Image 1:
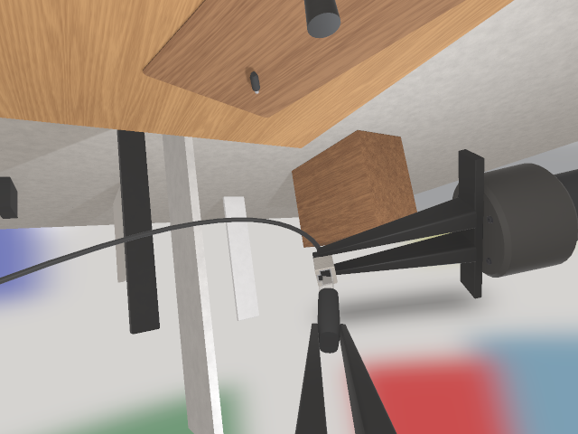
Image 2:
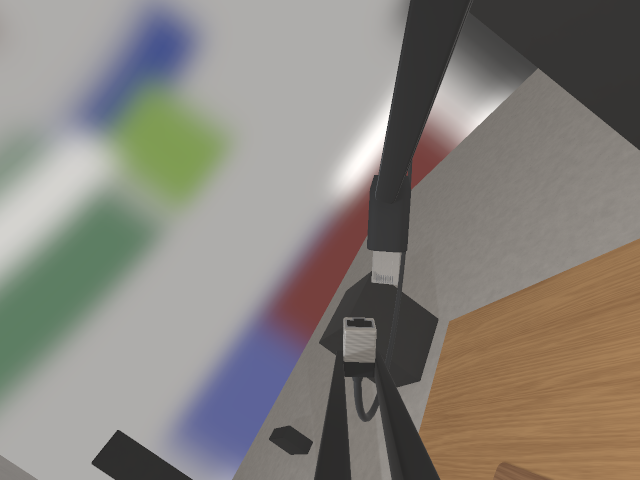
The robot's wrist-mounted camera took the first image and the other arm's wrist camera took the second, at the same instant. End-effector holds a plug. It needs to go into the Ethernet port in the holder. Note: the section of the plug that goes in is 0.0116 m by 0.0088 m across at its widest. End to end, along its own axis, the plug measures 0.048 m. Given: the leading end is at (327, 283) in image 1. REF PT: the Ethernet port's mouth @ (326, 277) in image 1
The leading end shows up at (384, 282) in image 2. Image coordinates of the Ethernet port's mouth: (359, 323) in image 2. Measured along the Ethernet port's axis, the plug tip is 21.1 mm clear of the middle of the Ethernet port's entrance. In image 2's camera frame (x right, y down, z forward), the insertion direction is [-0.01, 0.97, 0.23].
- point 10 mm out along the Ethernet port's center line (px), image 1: (328, 286)
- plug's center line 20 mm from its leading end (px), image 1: (328, 305)
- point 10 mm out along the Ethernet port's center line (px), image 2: (360, 303)
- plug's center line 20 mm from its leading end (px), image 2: (387, 239)
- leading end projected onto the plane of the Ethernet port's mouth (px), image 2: (382, 324)
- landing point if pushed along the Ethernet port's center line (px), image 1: (324, 264)
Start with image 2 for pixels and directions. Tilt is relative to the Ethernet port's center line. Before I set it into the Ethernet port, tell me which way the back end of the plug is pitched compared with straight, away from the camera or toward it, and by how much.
Away from the camera by 6°
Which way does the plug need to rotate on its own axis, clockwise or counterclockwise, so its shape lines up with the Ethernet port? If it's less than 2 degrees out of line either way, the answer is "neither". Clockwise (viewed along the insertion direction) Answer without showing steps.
counterclockwise
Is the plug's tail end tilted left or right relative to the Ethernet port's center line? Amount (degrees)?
0 degrees
